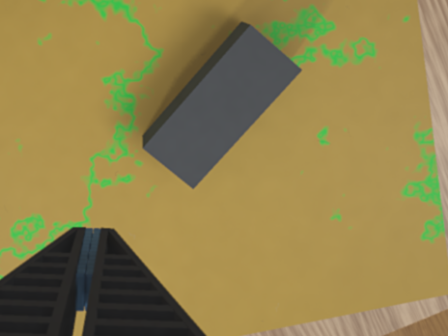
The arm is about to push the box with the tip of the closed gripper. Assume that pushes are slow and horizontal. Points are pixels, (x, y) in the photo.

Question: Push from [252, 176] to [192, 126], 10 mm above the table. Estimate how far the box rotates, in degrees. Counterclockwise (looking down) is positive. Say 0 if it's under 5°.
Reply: -34
